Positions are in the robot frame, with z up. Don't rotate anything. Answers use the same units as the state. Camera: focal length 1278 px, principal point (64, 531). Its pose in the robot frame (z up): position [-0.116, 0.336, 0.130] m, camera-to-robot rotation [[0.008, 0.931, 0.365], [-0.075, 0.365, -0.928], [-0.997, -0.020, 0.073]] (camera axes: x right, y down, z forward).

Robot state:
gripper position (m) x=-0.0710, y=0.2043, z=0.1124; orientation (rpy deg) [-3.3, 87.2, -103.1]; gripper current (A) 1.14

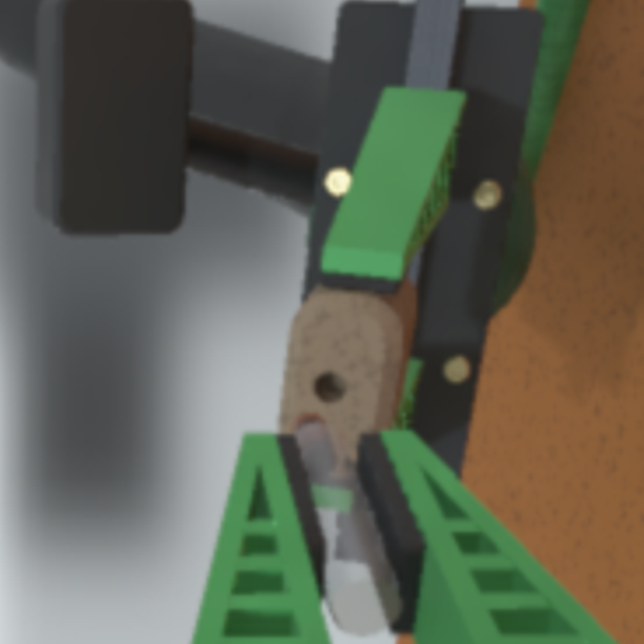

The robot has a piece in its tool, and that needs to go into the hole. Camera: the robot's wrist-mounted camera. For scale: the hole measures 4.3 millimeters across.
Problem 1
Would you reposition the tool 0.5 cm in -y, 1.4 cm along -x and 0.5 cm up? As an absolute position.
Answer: x=-0.0850, y=0.1993, z=0.1174

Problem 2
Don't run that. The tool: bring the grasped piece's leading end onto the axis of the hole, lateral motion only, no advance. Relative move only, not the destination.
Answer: x=0.0018, y=-0.0002, z=0.0008

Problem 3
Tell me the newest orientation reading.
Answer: [-3.3, 87.2, -103.1]
